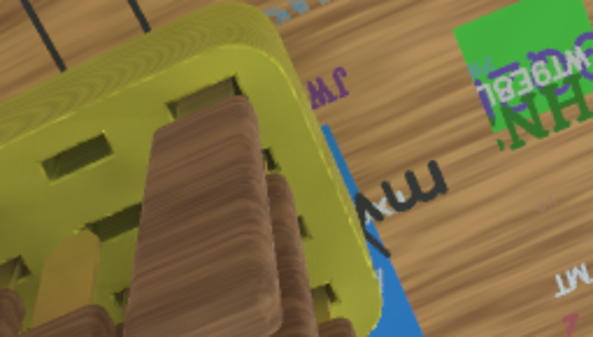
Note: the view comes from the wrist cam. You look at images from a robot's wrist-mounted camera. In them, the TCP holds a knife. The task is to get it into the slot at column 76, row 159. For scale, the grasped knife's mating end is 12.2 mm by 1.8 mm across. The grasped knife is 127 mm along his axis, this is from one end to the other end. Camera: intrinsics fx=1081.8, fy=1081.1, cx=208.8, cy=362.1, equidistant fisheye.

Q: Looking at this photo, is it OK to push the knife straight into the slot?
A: Not yet. Tilt the knife's back end 2° to the left, pivoting on its tip. Move the knife 4.6 mm to the left and 12.6 mm toward the viewer. Then push it straight in.
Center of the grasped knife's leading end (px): [76, 235]
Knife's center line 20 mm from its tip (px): [68, 278]
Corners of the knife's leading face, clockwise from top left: [63, 238], [86, 228], [88, 232], [65, 242]
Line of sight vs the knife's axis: 25°
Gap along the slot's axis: 10.5 mm
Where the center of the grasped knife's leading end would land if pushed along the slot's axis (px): [81, 216]
